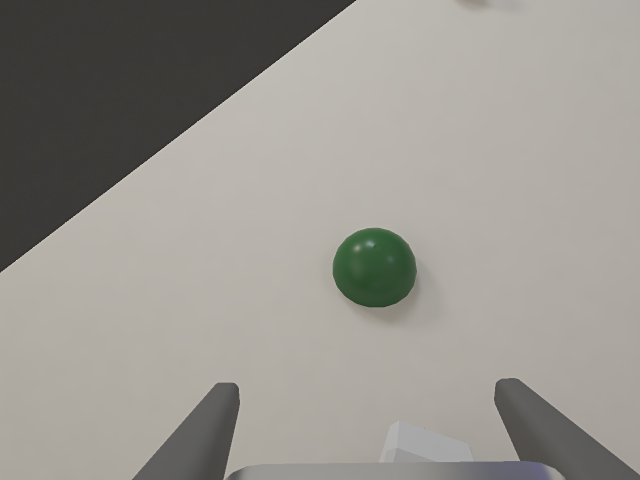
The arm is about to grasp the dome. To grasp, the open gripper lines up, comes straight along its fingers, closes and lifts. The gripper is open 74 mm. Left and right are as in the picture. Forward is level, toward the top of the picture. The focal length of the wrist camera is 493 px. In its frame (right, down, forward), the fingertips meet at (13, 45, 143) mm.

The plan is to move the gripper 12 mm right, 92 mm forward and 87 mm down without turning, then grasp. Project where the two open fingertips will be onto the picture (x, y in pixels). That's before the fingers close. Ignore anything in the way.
(303, 265) and (441, 262)

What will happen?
It's held firmly, and lifts cleanly.
